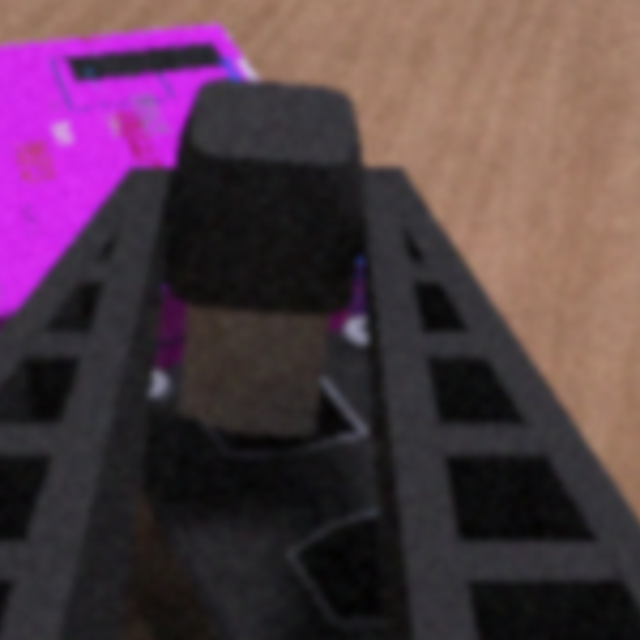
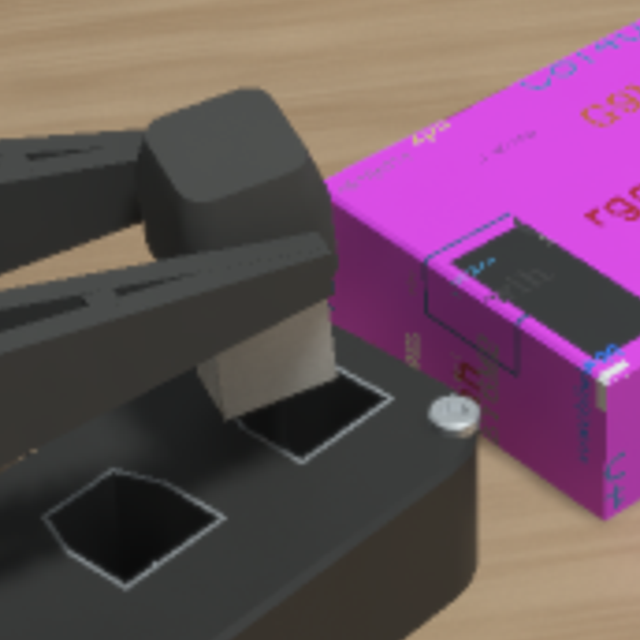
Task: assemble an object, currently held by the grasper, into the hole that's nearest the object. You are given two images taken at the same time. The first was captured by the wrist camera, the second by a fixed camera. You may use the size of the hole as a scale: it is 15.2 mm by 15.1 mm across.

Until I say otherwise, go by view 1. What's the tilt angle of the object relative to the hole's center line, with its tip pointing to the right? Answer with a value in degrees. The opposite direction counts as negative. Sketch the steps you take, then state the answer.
Tip at [248, 390]
30 mm back along its center line: [270, 160]
If it were straight, that would be at [243, 145]
The difference has a component of 26.6 px to the right
At about 9.91 px/mm, that's 26.6 / 9.91 = 2.7 mm
Its upper end leans asin(2.7 / 30) = 5° that way, so its tip points to the left
=> -5
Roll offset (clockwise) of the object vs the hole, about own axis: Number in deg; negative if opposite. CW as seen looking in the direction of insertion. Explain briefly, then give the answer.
Across its tip, its midline runs from [183, 385] to [313, 395]
Matched to the hole, that would run from [187, 402] to [307, 378]
So it's rolled about 23° clockwise
=> 23
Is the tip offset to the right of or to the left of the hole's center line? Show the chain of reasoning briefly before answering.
Tip at [248, 390], hole at [273, 412]
Gap along the axis ≈ 5.7 mm
Pushed straight in, it lands at [249, 432]
Its miss has a component of 24.9 px to the left
Scale that way ≈ 8.77 px/mm
Offset = 24.9 / 8.77 = 2.8 mm
=> Left
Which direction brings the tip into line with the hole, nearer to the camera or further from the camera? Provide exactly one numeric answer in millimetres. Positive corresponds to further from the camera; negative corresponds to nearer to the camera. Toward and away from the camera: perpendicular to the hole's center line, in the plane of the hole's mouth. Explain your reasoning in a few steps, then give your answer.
View 1: tip at [248, 390], hole at [273, 412]
View 2: tip at [257, 361], hole at [298, 402]
Let g be the gap along the axis, d the offset away from view 1's camera, and s the offset to the right in view 1
s ≈ -2.8 mm
In view 1 it looks 2.4 mm out along the axis: 0.82 g + 0.57 d + 0.01 s = 2.4
In view 2 it looks -4.6 mm across the axis (right is positive): 0.92 d + 0.4 s = -4.6
Solving: g = 5.6 mm, d = -3.8 mm
=> 3.8
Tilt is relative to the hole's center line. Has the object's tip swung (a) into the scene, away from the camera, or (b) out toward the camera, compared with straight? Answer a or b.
a
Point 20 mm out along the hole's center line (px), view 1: [272, 260]
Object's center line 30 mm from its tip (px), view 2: [230, 175]
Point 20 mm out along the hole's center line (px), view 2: [292, 268]
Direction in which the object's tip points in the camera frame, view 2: [0.04, 0.70, 0.72]
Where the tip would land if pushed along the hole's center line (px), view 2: [260, 398]
